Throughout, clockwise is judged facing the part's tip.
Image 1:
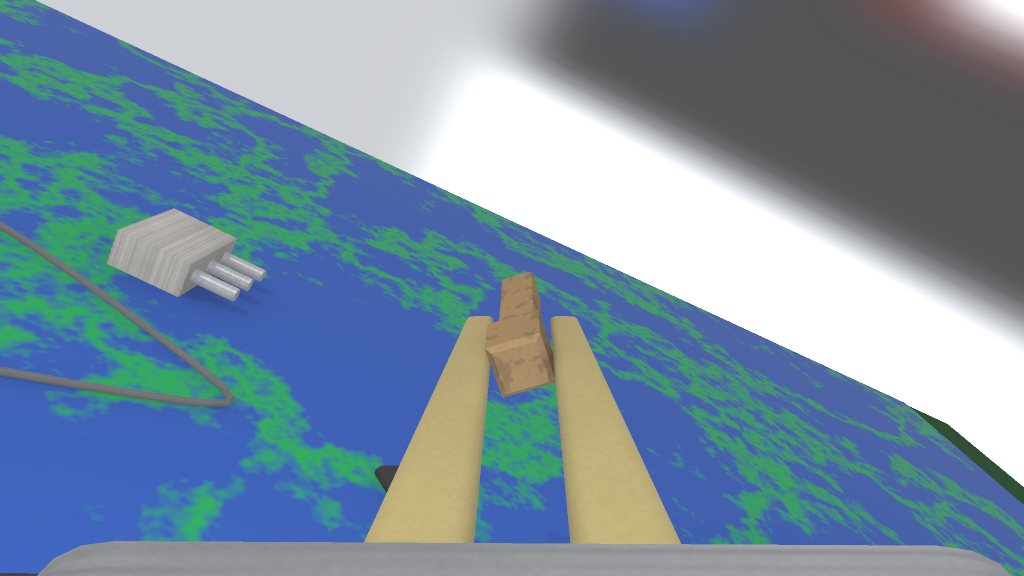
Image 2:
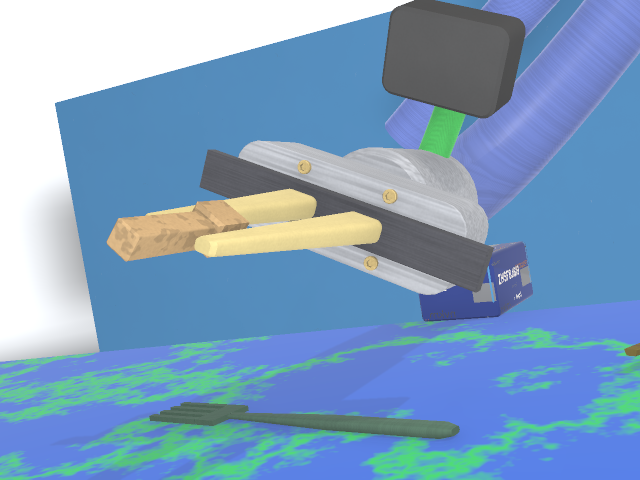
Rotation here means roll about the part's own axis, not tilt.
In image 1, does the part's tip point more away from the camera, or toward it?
Away
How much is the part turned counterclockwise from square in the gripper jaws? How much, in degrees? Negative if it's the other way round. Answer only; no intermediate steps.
-17
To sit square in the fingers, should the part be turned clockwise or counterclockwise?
Counterclockwise
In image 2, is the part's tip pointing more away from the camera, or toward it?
Toward
